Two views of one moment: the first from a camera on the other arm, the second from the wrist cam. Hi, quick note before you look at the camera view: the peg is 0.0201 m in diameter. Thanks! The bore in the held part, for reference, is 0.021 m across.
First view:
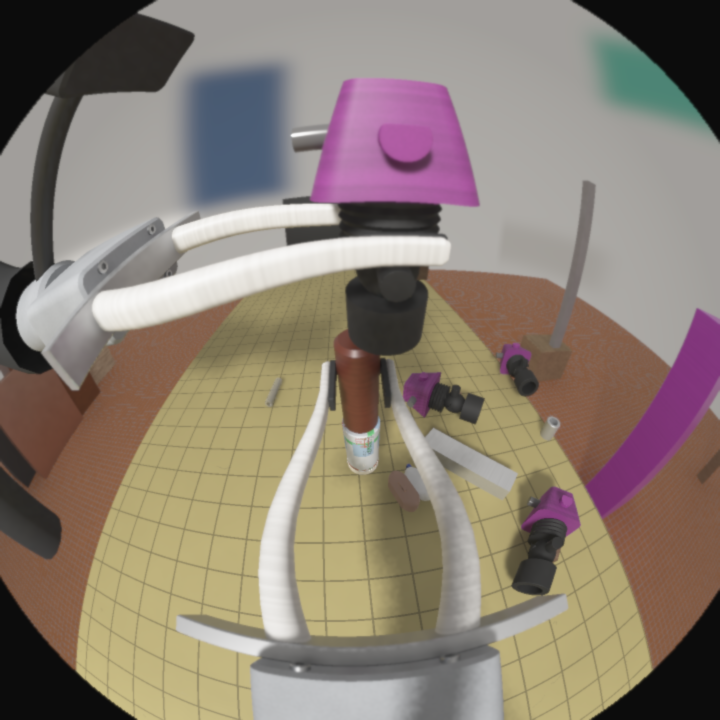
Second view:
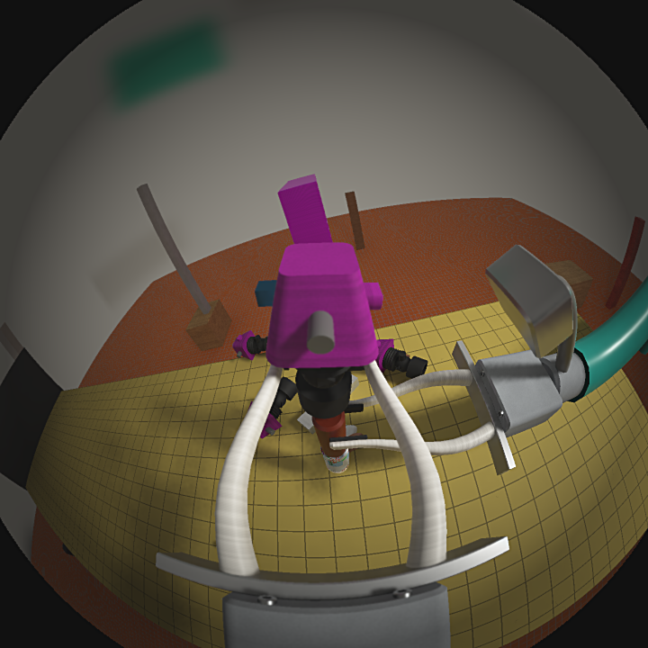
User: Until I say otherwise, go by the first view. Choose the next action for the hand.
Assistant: Swing the held part's rear end 4 degrees to the far side, pivoting on its leading end. Shift the held part 11.8 mm left and 2.5 mm to the near side. Then slide it straight on.
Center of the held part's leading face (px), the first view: (385, 330)
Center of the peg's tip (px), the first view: (356, 338)
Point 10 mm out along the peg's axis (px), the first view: (355, 317)
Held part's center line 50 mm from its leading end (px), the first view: (389, 210)
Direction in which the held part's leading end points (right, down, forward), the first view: [0.02, 0.67, 0.74]
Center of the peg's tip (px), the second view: (328, 415)
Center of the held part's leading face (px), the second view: (324, 396)
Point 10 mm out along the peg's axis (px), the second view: (326, 407)
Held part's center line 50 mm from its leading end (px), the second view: (322, 338)
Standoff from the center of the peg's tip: 2.3 mm
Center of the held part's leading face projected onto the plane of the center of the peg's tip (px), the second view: (324, 398)
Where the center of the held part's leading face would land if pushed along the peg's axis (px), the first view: (384, 334)
